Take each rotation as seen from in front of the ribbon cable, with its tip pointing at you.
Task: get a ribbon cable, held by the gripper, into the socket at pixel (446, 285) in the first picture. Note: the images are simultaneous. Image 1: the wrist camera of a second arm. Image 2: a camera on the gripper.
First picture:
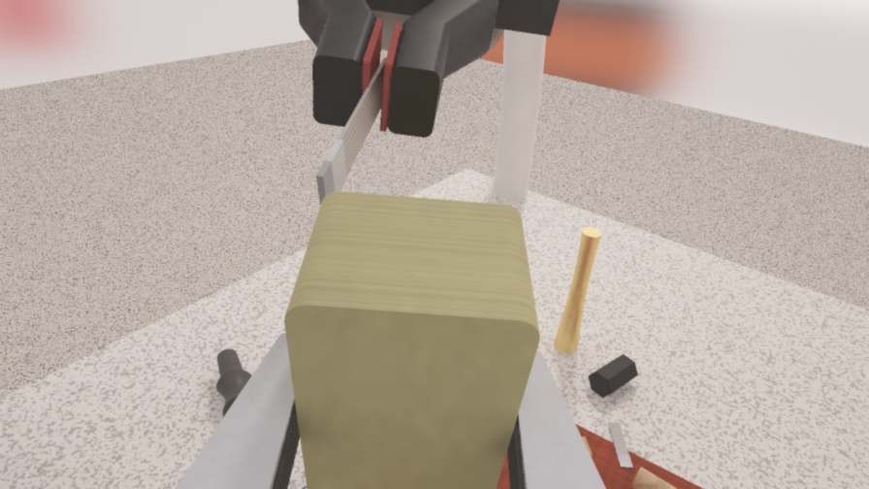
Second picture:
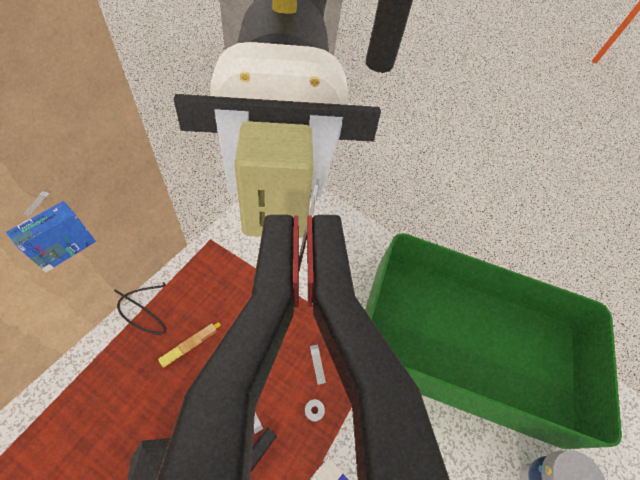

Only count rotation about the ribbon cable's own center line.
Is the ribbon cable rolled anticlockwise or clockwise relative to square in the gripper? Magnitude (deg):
anticlockwise, 5°
